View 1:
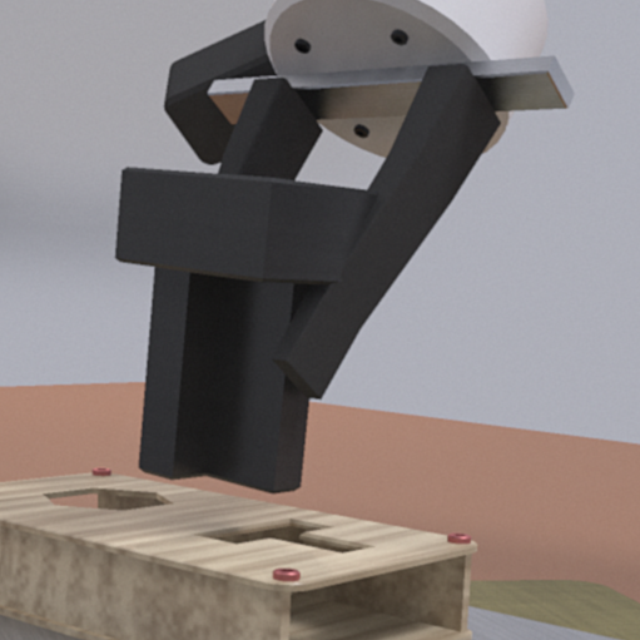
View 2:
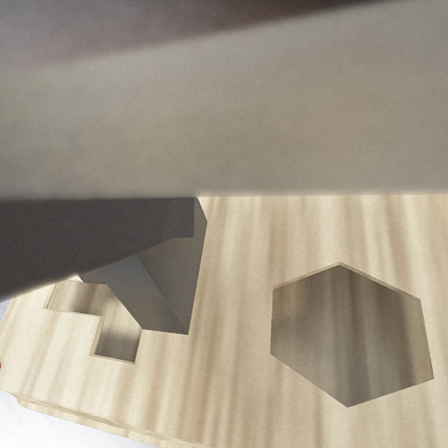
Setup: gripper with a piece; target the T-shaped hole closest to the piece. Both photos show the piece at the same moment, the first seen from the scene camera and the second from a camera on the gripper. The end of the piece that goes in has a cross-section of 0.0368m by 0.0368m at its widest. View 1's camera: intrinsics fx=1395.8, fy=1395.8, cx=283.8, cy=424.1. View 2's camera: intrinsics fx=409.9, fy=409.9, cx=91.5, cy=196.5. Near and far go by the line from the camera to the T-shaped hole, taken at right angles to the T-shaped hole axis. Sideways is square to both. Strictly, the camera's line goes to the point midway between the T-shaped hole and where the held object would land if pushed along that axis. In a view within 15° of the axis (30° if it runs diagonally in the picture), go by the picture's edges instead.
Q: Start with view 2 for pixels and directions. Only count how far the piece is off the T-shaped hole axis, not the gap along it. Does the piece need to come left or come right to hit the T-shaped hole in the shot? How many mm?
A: Left, 16.8 mm
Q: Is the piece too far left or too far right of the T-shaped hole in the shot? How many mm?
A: Right, 16.8 mm
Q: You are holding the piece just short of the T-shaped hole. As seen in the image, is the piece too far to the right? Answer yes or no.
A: Yes
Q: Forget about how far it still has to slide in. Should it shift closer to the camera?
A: No
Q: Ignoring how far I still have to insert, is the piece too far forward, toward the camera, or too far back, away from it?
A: It's too far forward.
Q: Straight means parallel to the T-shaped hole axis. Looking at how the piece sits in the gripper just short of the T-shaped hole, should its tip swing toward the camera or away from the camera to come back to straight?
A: Its tip should swing 3° away from the camera.
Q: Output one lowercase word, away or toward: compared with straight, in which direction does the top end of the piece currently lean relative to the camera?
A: away
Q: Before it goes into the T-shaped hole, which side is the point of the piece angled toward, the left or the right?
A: It's angled toward the right.
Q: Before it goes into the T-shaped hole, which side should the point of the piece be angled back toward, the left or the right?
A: It should be angled back toward the left.
